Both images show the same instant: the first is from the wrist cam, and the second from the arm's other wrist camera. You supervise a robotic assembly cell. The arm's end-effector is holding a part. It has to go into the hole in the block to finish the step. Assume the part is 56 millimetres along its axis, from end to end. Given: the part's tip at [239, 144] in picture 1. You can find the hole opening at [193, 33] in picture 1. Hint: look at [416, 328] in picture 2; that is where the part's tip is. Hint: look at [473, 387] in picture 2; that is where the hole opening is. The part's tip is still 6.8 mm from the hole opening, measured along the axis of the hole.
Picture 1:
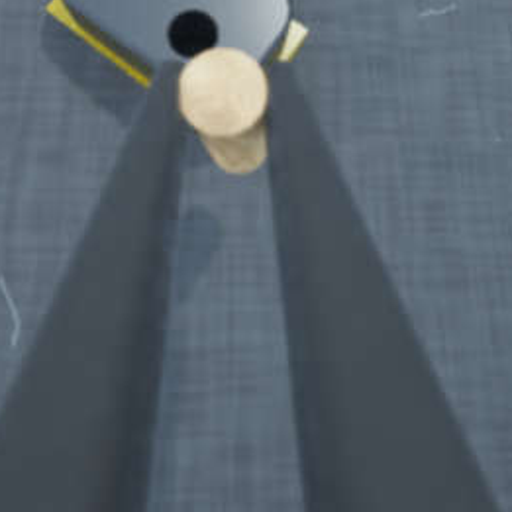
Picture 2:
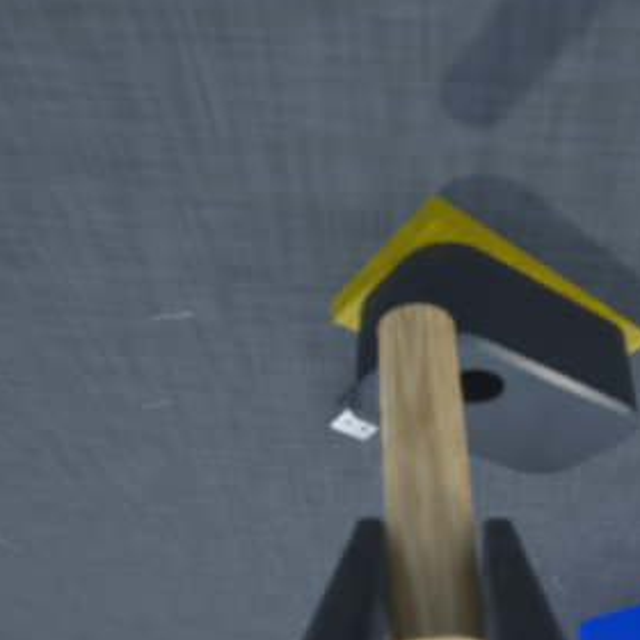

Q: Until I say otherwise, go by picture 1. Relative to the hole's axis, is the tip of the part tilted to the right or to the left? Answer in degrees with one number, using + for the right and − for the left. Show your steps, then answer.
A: Tip at [239, 144]
50 mm back along its center line: [225, 99]
If it were straight, that would be at [245, 93]
The difference has a component of 20.5 px to the left
At about 6.21 px/mm, that's 20.5 / 6.21 = 3.3 mm
Its tail end leans asin(3.3 / 50) = 4° that way, so its tip points to the right
Answer: 4
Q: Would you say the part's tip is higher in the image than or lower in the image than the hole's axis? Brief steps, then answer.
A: Tip at [239, 144], hole at [193, 33]
Gap along the axis ≈ 6.8 mm
Pushed straight in, it lands at [238, 148]
Its miss has a component of 114.8 px toward the bottom of the picture
Scale that way ≈ 3.9 px/mm
Offset = 114.8 / 3.9 = 29.4 mm
Answer: Lower
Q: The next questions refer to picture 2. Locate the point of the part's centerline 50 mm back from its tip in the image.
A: [434, 607]
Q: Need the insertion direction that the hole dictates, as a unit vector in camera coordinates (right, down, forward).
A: [0.00, -0.86, 0.52]
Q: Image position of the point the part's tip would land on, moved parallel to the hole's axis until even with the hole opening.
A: [416, 299]
